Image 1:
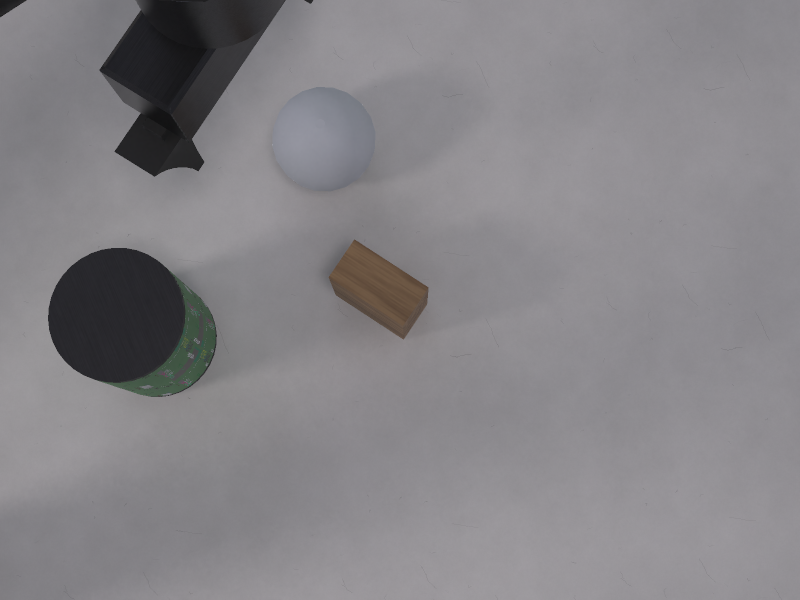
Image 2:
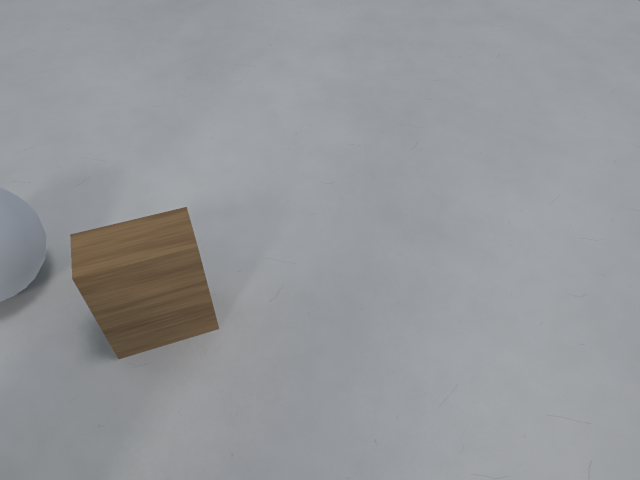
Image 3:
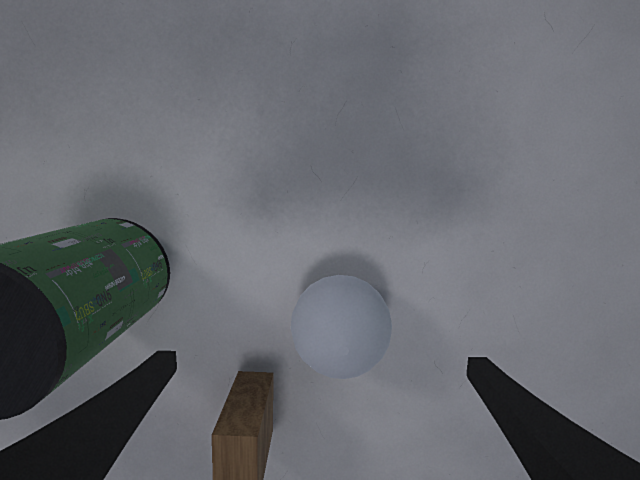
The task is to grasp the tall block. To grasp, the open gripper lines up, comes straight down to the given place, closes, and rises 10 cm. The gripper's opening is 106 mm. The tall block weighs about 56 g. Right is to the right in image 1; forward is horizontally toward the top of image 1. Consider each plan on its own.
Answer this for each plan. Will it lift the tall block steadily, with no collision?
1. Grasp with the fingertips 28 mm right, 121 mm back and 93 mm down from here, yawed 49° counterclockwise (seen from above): No
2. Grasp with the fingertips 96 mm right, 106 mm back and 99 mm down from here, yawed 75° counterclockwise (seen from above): No
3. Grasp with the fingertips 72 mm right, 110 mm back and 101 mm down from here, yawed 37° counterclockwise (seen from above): Yes
